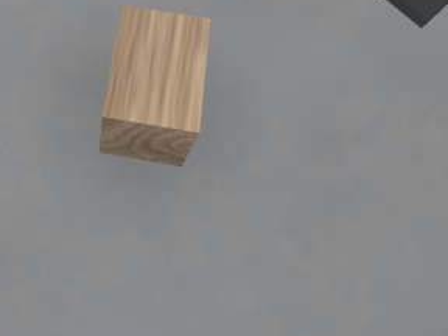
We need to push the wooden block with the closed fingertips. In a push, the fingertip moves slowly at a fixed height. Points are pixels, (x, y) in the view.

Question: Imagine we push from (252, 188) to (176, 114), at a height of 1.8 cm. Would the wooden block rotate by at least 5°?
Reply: Yes
